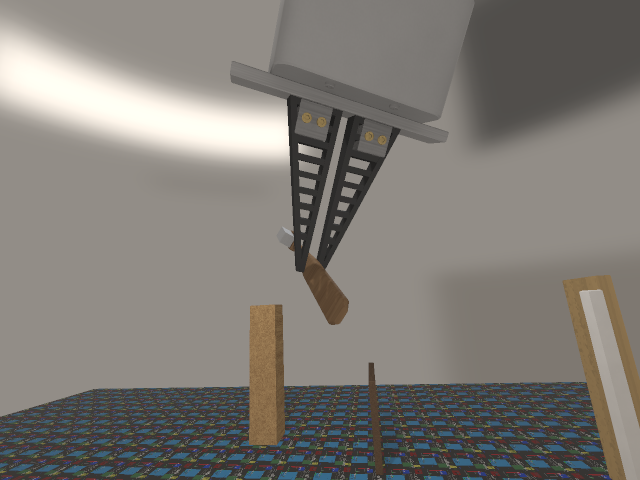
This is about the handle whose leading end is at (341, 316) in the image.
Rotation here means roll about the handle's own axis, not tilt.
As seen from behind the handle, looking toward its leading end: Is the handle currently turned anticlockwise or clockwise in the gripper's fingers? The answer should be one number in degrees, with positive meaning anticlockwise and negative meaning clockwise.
+19

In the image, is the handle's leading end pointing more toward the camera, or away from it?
toward
